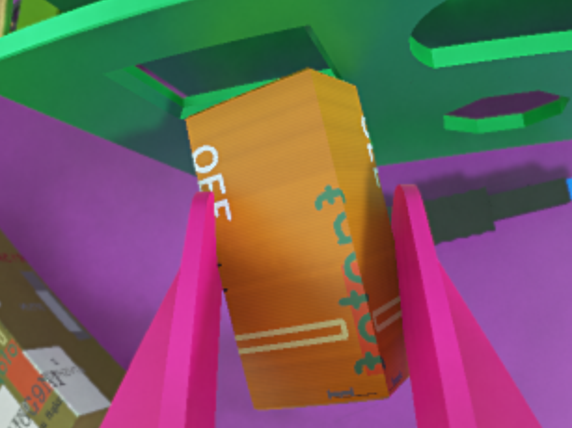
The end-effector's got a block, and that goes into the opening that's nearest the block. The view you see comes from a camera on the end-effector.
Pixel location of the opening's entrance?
[232, 79]
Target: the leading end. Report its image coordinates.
[271, 98]
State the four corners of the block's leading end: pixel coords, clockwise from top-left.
[189, 115], [307, 67], [350, 83], [243, 123]
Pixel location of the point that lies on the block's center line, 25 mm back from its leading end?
[299, 217]
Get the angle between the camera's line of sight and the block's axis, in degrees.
75
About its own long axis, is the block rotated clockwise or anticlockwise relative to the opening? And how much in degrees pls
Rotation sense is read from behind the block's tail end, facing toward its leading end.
14 deg anticlockwise
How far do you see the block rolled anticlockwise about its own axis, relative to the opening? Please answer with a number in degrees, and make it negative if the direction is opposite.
14
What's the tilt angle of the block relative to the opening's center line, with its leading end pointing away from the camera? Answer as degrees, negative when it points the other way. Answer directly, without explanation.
-4
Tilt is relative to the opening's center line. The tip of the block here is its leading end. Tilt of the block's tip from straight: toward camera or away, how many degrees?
Toward, 4°
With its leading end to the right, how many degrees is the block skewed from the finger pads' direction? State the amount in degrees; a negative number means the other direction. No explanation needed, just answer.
-11
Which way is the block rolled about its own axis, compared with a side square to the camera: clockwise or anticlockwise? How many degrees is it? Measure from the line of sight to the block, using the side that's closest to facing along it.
28 deg anticlockwise
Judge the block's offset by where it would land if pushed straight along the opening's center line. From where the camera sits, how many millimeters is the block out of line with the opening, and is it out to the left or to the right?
7.6 mm, to the right
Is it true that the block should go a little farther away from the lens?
No
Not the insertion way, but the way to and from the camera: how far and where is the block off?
3.6 mm too far from the camera
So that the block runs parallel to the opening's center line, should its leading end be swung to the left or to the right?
right
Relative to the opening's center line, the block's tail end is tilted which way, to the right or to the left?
right
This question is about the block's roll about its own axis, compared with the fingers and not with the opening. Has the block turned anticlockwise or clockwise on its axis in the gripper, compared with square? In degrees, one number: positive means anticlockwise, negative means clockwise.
28
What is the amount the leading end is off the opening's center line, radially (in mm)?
8.4
